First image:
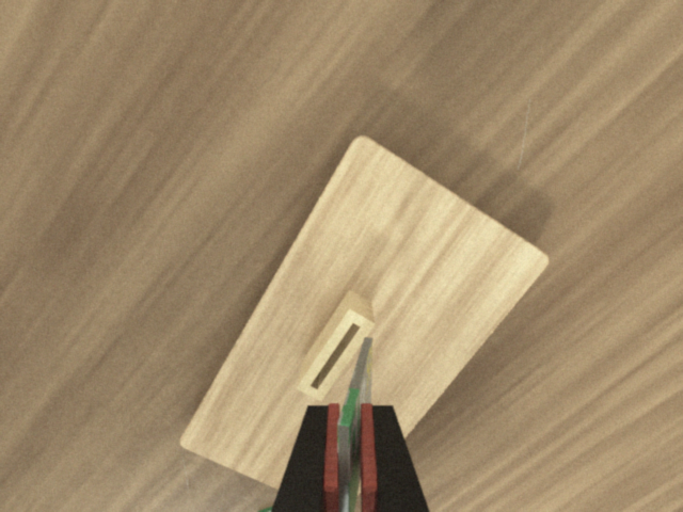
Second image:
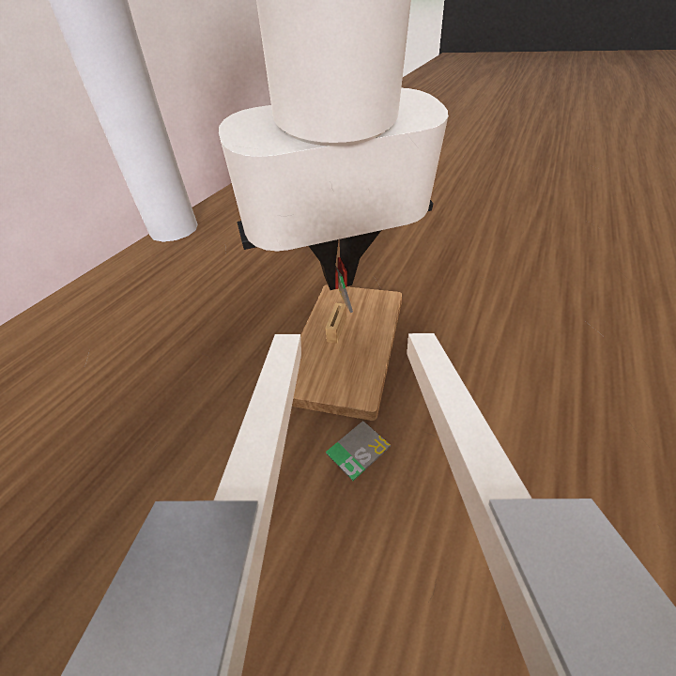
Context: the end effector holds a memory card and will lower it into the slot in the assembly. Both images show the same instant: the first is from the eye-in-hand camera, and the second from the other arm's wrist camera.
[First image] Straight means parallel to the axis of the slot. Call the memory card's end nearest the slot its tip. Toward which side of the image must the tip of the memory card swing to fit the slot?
Left

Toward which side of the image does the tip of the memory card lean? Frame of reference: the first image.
Right

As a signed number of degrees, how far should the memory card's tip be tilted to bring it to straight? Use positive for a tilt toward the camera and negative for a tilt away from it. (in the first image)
+4°

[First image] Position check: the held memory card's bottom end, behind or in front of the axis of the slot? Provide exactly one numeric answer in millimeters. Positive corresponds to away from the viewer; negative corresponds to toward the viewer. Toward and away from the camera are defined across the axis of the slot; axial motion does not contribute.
0.5

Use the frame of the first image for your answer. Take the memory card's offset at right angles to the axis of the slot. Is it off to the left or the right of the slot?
right

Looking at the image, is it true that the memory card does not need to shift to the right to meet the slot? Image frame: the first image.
Yes

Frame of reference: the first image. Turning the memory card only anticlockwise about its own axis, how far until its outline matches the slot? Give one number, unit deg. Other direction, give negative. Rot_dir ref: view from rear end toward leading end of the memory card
-31

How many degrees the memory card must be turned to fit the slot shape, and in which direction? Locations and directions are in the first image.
31° clockwise
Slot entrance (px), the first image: (334, 357)
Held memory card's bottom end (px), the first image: (367, 379)
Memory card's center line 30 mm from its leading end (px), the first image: (345, 475)
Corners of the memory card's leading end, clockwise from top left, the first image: (364, 336), (372, 337), (370, 419), (363, 418)
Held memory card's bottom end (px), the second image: (346, 303)
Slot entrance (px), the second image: (335, 315)
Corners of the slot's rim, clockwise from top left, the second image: (338, 305), (341, 306), (333, 326), (330, 326)
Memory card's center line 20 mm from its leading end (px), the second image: (340, 282)
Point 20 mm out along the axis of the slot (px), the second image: (334, 294)
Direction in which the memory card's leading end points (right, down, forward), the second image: [0.26, 0.71, 0.66]
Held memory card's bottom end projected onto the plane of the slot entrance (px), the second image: (347, 313)
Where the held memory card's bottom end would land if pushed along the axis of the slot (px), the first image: (366, 358)

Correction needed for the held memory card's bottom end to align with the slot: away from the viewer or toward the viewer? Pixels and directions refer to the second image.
Toward
